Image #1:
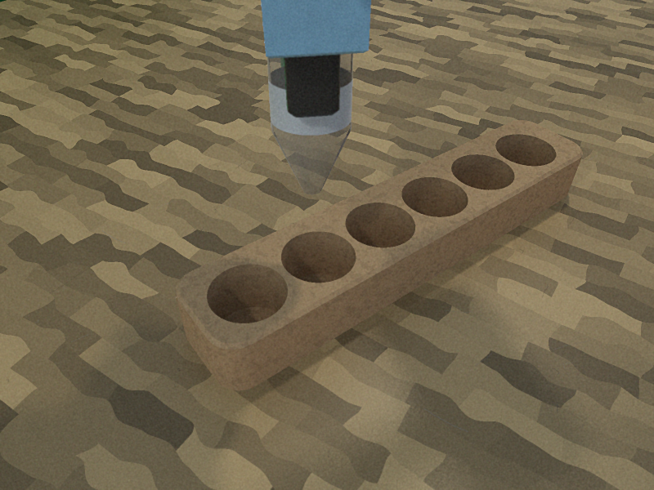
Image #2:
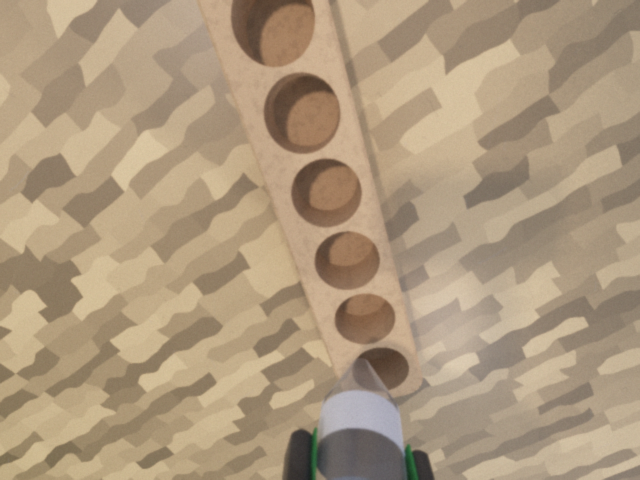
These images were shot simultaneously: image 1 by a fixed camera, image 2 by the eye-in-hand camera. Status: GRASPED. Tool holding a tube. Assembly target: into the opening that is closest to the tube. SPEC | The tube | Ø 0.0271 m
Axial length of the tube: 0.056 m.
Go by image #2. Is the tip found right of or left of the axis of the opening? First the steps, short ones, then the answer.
Tip at (360, 364), opening at (364, 319)
Gap along the axis ≈ 29.7 mm
Pushed straight in, it lands at (355, 321)
Its miss has a component of 9.3 px left
Scale that way ≈ 2.05 px/mm
Offset = 9.3 / 2.05 = 4.5 mm
So: left

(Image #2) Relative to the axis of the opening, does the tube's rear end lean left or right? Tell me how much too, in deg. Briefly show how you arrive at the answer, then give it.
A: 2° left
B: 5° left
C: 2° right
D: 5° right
Tip at (360, 364)
30 mm back along its center line: (359, 427)
If it were straight, that would be at (368, 429)
The difference has a component of 8.4 px left
At about 3.02 px/mm, that's 8.4 / 3.02 = 2.8 mm
Its rear end leans asin(2.8 / 30) = 5° that way, so its tip points right
So: B

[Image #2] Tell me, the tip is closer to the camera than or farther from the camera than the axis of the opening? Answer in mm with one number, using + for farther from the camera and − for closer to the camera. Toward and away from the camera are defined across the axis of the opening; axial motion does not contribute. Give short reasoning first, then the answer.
Image #2: tip at (360, 364), opening at (364, 319)
Image #1: tip at (312, 189), opening at (318, 255)
Let g be the gap along the axis, d the offset away from image #2's camera, and s the offset to the right in image #2
s ≈ -4.6 mm
In image #2 it looks 17.5 mm out along the axis: 0.59 g + 0.81 d + 0.02 s = 17.5
In image #1 it looks 24.2 mm out along the axis: 0.73 g - 0.34 d - 0.6 s = 24.2
Solving: g = 29.5 mm, d = 0.2 mm
So: 0.2

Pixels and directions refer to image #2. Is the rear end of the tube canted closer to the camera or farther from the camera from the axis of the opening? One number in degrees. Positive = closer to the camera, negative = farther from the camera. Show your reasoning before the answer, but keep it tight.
Tip at (360, 364)
30 mm back along its center line: (359, 427)
If it were straight, that would be at (368, 429)
The difference has a component of 2.6 px closer to the camera
At about 2.17 px/mm, that's 2.6 / 2.17 = 1.2 mm
Its rear end leans asin(1.2 / 30) = 2° that way, so its tip points farther from the camera
So: 2

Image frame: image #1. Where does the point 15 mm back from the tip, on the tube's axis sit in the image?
(311, 152)

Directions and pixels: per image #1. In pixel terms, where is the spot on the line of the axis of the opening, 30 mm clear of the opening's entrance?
(318, 195)

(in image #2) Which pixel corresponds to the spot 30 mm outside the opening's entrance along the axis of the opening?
(371, 363)

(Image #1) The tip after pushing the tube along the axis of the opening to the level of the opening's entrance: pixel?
(312, 249)
